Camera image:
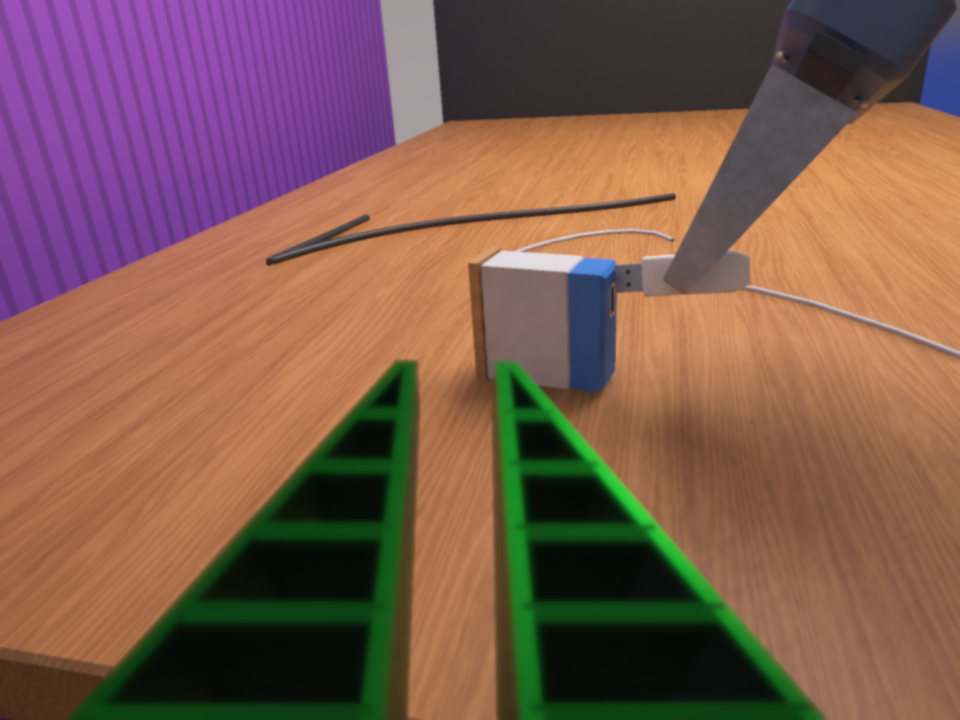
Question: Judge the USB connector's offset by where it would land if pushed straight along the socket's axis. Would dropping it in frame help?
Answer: Yes
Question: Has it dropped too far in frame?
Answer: No
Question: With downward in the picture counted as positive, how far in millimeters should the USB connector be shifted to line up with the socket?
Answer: +9.1 mm
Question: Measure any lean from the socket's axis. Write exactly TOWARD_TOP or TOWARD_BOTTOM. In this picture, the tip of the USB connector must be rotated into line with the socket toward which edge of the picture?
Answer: TOWARD_TOP
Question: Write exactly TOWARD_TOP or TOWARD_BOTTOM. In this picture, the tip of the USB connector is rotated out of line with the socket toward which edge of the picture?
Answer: TOWARD_BOTTOM
